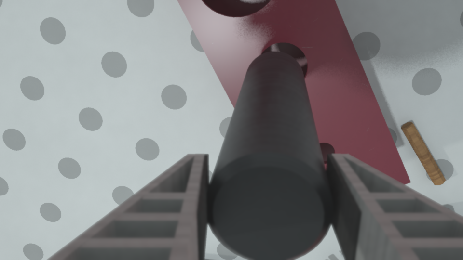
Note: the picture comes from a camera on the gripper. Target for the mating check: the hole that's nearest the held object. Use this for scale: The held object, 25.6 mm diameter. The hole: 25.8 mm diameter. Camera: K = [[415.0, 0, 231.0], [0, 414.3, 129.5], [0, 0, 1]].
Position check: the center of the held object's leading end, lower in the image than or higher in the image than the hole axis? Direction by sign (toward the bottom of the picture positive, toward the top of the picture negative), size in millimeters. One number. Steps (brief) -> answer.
Tip at [274, 79], hole at [282, 67]
Gap along the axis ≈ 29.9 mm
Pushed straight in, it lands at [275, 65]
Its miss has a component of 2.6 px toward the top of the picture
Scale that way ≈ 1.94 px/mm
Offset = 2.6 / 1.94 = 1.3 mm
Final answer: -1.3

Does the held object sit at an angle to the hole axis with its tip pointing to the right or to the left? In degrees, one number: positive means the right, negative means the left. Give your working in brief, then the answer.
Tip at [274, 79]
50 mm back along its center line: [272, 115]
If it were straight, that would be at [272, 115]
The difference has a component of 0.0 px to the right
At about 3.03 px/mm, that's 0.0 / 3.03 = 0.0 mm
Its tail end leans asin(0.0 / 50) = 0° that way
Final answer: 0
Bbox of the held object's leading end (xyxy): [250, 55, 299, 102]
